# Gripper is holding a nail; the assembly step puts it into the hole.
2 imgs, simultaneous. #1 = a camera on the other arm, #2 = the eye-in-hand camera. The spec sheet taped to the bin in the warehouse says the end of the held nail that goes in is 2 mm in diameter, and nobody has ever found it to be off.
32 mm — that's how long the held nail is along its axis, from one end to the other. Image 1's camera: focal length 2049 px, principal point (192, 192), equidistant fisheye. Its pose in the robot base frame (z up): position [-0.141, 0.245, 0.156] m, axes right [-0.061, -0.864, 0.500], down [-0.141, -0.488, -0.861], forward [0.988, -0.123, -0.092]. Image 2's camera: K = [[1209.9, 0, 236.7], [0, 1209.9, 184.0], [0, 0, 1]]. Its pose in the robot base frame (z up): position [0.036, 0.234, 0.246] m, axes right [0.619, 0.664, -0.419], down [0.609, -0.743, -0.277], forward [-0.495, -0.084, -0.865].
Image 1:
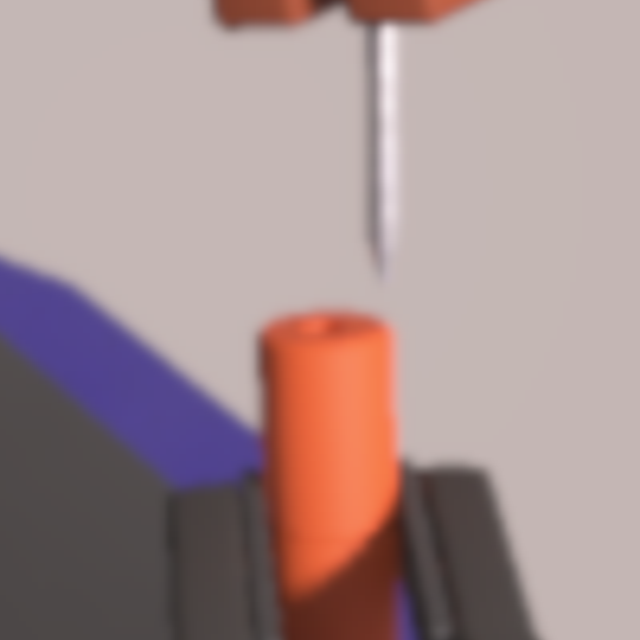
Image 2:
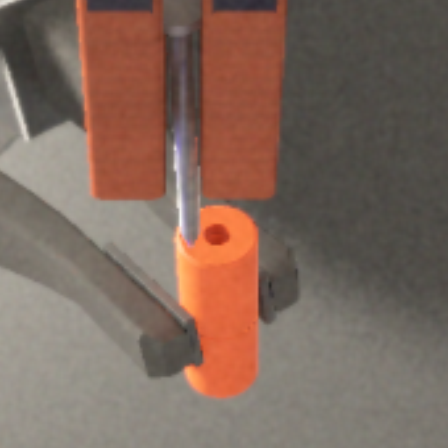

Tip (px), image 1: (383, 283)
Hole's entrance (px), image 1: (323, 326)
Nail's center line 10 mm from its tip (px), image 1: (383, 118)
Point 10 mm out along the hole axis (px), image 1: (316, 162)
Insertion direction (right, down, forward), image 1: [0.05, 0.98, 0.19]
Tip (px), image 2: (191, 247)
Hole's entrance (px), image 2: (217, 234)
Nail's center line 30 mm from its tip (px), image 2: (179, 28)
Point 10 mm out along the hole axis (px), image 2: (214, 166)
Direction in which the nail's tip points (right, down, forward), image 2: [0.00, 0.60, 0.80]
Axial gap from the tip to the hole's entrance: 2.1 mm
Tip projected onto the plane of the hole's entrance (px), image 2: (192, 260)
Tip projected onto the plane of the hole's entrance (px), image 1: (384, 317)
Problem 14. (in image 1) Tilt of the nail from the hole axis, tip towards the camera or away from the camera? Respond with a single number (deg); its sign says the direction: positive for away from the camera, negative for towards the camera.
-5
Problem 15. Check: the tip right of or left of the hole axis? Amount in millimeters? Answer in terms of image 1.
Right, 3.7 mm
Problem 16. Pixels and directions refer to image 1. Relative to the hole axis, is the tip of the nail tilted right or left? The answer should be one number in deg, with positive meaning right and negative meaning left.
-2
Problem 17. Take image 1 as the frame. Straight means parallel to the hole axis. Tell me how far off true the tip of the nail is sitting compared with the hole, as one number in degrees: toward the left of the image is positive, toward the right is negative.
2°
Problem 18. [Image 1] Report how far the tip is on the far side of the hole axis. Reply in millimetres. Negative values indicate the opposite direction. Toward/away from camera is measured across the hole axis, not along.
1.6
